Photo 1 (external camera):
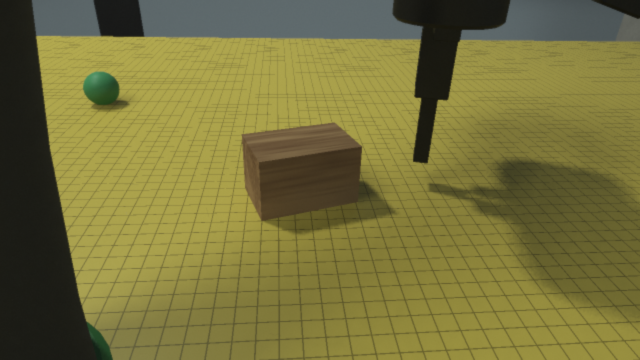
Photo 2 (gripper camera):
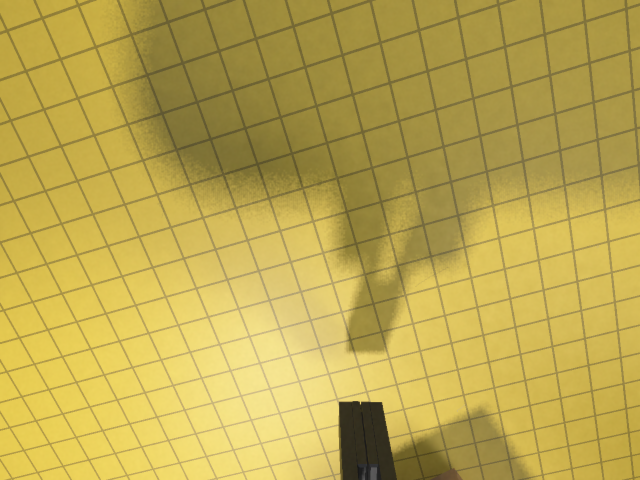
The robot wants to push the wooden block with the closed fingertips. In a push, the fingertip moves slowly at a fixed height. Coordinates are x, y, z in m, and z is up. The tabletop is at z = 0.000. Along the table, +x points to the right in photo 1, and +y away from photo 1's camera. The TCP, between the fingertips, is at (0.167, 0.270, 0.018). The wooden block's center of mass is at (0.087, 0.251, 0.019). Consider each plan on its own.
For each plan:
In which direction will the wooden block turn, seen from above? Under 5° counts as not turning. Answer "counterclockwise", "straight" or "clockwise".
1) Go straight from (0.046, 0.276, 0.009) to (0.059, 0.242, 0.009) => counterclockwise
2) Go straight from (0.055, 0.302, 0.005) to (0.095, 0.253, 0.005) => clockwise
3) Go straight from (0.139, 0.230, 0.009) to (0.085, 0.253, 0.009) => counterclockwise
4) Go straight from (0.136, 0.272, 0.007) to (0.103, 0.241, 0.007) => clockwise
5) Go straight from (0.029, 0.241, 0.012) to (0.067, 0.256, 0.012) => clockwise
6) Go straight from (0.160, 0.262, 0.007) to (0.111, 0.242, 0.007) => clockwise
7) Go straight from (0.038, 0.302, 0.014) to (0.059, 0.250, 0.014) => counterclockwise
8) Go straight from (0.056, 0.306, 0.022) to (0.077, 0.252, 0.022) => counterclockwise
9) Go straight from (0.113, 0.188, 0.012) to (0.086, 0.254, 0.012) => straight
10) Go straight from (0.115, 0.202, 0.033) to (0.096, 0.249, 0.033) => counterclockwise
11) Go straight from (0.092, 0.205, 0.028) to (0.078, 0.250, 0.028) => clockwise
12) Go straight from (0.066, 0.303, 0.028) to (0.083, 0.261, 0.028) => straight
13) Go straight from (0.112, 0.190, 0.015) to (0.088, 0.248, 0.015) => straight
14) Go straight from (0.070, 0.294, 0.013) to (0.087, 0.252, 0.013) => straight
